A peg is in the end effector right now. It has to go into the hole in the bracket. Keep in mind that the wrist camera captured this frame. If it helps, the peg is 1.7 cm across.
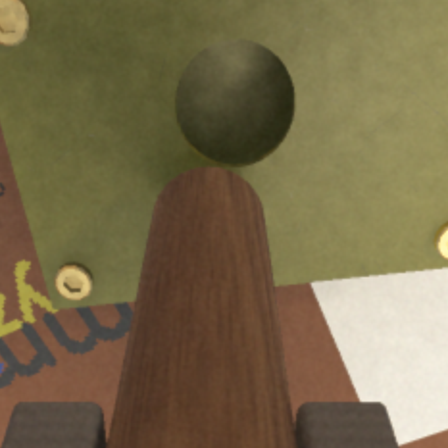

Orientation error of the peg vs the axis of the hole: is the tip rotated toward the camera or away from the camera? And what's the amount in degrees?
Toward, 1 deg

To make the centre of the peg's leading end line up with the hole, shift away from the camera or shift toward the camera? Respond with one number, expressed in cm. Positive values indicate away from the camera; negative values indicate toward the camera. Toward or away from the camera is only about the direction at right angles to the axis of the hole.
-1.38
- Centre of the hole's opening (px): (234, 106)
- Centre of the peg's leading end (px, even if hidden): (208, 219)
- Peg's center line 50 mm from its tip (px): (202, 423)
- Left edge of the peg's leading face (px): (162, 220)
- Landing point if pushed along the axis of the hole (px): (209, 195)
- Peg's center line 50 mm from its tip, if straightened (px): (201, 414)
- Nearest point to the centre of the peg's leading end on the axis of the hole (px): (236, 124)
